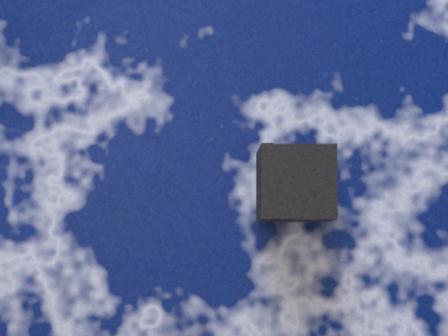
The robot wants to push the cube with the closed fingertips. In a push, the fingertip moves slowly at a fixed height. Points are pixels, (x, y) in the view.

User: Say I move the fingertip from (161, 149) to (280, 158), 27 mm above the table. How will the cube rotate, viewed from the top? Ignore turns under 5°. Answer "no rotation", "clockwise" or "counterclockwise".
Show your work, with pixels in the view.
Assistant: In the view, it goes mostly right.
The center of mass is at (294, 184).
The push's line passes above the center of mass.
Pushing right, above the center of mass, turns it clockwise.
Answer: clockwise
